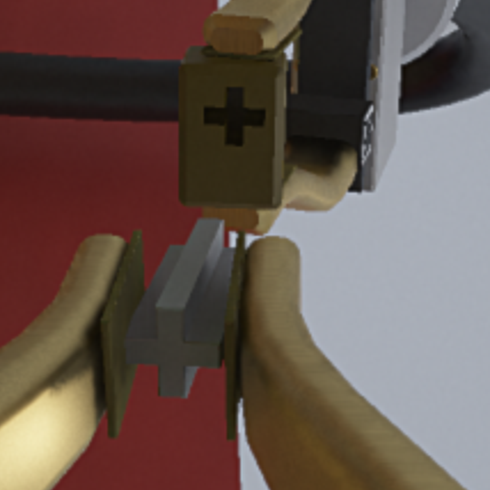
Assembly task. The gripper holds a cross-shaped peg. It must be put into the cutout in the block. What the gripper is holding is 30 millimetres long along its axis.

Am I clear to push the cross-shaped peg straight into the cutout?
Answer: No. Tilt the cross-shaped peg's rear end 5° right, pivoting on its leading end. Shift the cross-shaped peg 0.8 mm left. Then guide it straight in.
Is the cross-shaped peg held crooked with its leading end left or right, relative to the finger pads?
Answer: Right
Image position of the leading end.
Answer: (211, 256)
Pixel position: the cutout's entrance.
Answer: (234, 116)
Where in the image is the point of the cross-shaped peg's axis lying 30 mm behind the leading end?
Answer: (170, 354)
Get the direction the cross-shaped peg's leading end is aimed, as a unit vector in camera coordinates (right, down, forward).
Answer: [0.11, -0.31, 0.94]
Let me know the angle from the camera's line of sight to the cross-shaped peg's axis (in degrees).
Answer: 25°
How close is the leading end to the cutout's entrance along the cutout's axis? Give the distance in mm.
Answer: 64.8 mm
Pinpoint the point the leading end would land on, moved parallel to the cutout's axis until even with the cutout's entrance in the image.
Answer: (237, 119)
